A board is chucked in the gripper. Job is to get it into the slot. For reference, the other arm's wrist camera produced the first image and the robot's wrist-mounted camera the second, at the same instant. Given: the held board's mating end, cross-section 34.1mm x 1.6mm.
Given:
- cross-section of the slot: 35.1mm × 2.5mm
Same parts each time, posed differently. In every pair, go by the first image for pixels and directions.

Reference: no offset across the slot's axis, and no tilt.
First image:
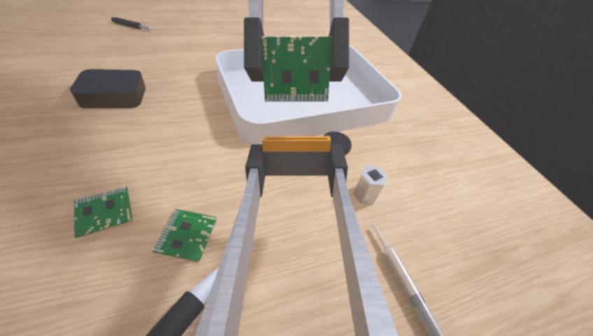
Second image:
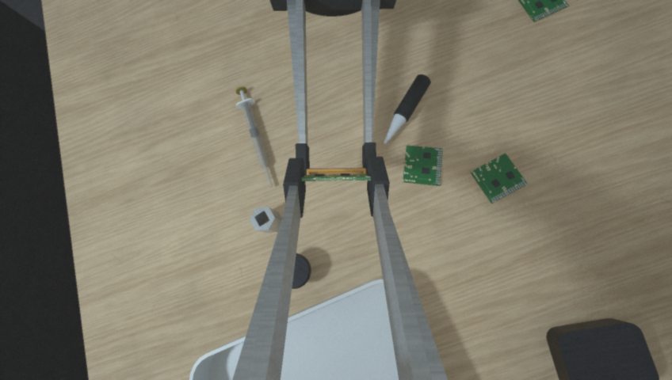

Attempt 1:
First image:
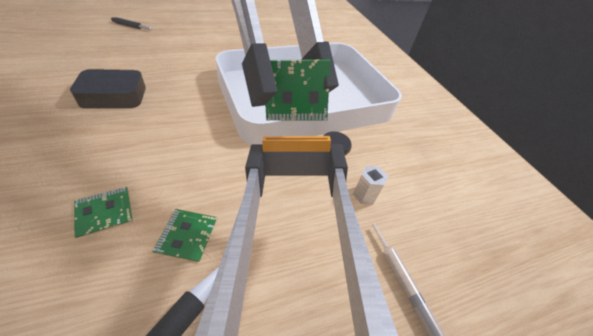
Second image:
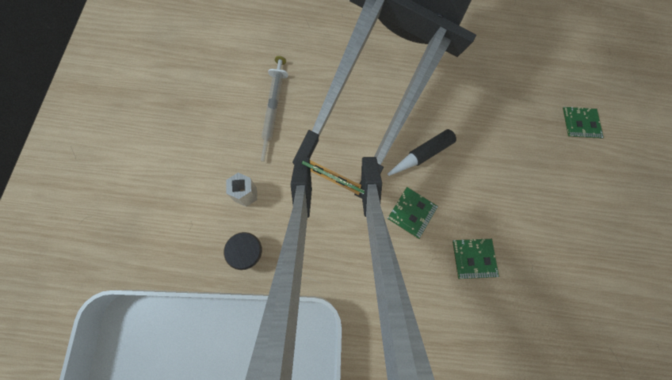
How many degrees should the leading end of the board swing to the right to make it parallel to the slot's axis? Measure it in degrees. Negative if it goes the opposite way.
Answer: 0
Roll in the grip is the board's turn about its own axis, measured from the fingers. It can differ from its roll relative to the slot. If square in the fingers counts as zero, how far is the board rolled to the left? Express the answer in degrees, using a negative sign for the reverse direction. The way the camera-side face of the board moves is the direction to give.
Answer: 27
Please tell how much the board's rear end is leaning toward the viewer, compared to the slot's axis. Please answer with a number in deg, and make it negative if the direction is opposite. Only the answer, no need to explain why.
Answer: 0
